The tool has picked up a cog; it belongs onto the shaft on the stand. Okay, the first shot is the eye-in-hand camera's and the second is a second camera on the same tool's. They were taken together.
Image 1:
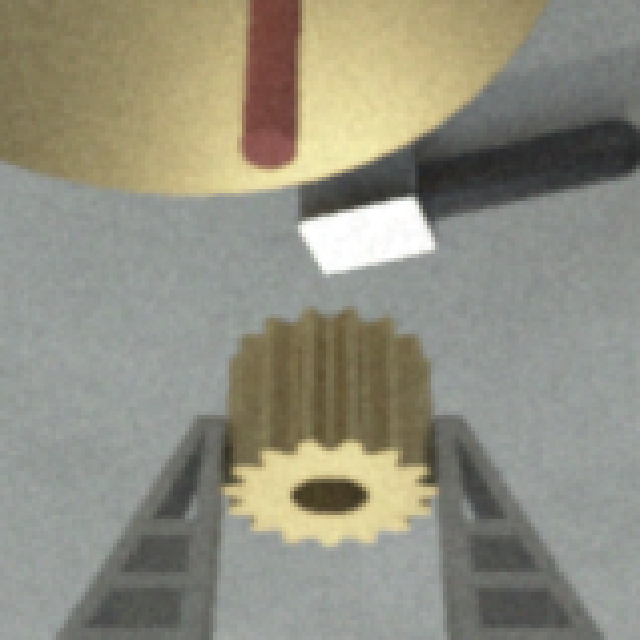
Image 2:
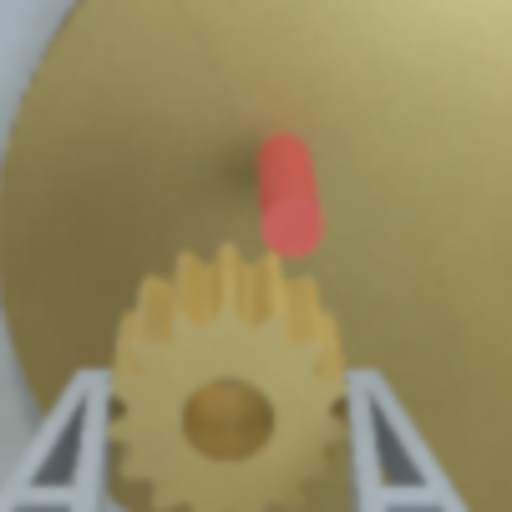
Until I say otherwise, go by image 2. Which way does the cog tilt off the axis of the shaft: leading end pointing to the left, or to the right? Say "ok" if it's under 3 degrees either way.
ok
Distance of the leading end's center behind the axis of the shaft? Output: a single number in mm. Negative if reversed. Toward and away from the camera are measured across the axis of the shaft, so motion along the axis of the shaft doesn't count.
0.8
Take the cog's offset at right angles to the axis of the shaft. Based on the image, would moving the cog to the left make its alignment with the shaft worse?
Yes
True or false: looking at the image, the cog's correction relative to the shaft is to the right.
True
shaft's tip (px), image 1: (269, 150)
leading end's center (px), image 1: (330, 365)
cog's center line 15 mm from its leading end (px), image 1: (330, 474)
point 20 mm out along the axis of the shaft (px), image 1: (264, 264)
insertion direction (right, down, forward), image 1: [0.00, -0.77, 0.64]
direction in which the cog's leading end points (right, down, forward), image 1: [0.00, -0.77, 0.64]
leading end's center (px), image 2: (228, 348)
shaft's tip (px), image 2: (292, 228)
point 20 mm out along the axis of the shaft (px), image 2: (298, 282)
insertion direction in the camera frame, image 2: [0.00, -0.28, 0.96]
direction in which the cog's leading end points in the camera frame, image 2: [0.00, -0.28, 0.96]
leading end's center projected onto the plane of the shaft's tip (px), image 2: (228, 237)
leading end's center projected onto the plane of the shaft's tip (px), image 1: (330, 144)
